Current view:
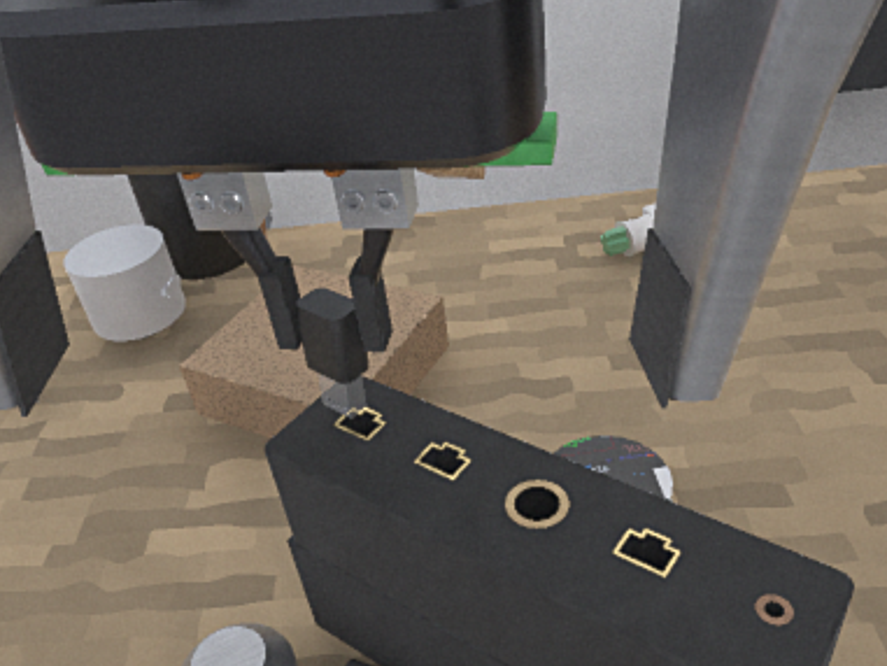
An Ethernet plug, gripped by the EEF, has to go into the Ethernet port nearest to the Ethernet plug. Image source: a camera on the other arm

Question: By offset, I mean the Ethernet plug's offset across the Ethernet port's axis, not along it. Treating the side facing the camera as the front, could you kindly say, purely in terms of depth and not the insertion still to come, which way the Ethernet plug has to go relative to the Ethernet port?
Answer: Toward the front
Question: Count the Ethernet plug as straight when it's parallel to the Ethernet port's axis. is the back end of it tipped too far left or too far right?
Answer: right
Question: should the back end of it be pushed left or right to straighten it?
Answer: left
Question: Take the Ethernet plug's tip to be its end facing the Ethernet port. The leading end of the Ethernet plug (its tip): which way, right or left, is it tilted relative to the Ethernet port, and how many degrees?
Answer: Left, 3°
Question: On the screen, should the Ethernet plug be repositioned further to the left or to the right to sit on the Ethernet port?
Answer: It should be repositioned further to the right.
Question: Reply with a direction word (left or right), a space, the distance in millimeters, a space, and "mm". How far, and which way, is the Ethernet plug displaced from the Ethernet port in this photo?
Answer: left 3.0 mm
